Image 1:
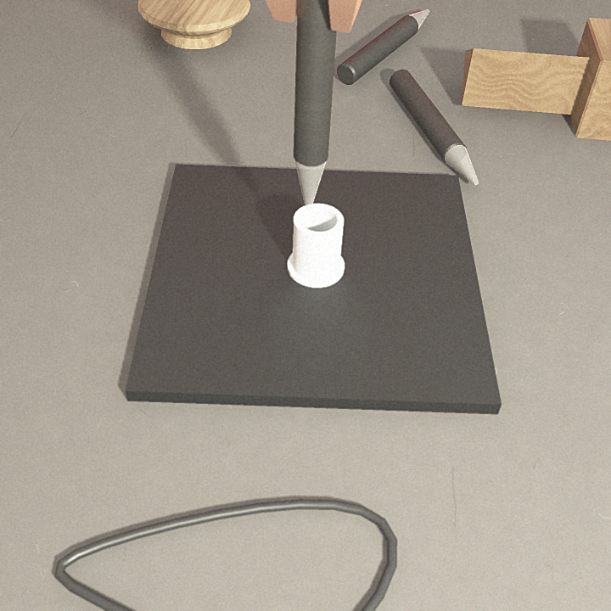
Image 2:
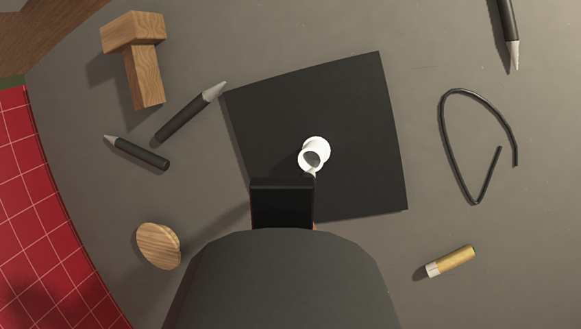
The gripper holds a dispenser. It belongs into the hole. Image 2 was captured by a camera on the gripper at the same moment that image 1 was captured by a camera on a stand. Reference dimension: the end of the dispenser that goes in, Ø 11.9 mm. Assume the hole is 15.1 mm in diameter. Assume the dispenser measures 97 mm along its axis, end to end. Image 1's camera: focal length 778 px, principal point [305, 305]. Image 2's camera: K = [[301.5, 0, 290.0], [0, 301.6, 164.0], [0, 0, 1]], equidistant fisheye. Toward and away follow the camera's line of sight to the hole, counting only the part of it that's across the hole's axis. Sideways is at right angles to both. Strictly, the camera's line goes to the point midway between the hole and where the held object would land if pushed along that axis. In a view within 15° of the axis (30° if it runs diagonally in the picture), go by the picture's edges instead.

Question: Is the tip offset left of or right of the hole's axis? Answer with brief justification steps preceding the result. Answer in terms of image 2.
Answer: Tip at [313, 168], hole at [310, 160]
Gap along the axis ≈ 7.7 mm
Pushed straight in, it lands at [315, 165]
Its miss has a component of 6.2 px right
Scale that way ≈ 1.32 px/mm
Offset = 6.2 / 1.32 = 4.7 mm
Answer: right

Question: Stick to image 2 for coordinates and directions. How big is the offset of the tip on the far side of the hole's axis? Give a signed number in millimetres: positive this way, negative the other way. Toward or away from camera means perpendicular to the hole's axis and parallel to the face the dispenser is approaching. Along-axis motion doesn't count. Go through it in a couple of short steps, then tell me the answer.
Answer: Image 2: tip at [313, 168], hole at [310, 160]
Image 1: tip at [308, 207], hole at [318, 219]
Let g be the gap along the axis, d the offset away from image 2's camera, and s the offset to the right in image 2
s ≈ 4.7 mm
In image 2 it looks 4.4 mm out along the axis: 0.36 g + 0.93 d - 0.03 s = 4.4
In image 1 it looks 4.3 mm out along the axis: 0.76 g + 0.41 d - 0.5 s = 4.3
Solving: g = 7.7 mm, d = 1.9 mm
Answer: 1.9

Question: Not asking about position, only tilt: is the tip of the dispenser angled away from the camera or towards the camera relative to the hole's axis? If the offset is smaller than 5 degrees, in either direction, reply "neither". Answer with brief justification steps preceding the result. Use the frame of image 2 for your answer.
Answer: If it were straight, the dispenser would be seen about 23° from end-on
It's seen about 23° from end-on
Its back end leans 23 - 23 = 0°
Answer: neither
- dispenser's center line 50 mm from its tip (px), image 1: [313, 93]
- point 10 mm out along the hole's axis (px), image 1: [319, 199]
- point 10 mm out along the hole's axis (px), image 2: [308, 164]
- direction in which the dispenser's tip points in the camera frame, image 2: [0.24, -0.33, 0.91]
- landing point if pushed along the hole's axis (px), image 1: [307, 222]

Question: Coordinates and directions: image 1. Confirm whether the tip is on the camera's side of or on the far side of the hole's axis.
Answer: camera's side

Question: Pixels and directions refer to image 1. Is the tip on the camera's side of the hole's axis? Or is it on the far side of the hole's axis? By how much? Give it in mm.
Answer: camera's side, 2.4 mm
